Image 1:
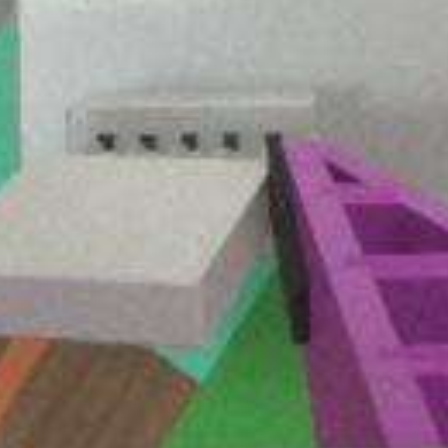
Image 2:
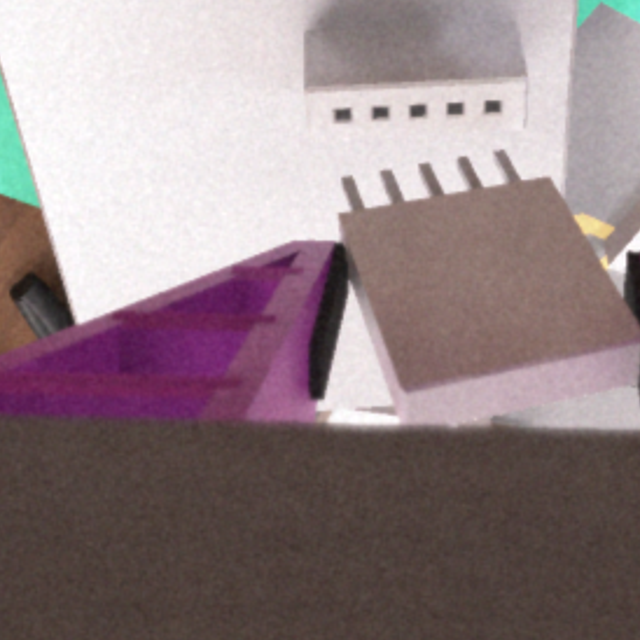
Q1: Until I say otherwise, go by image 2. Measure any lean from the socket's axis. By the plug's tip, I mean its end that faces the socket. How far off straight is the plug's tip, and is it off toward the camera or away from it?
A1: 11°, away from the camera
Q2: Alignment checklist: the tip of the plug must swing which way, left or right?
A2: right
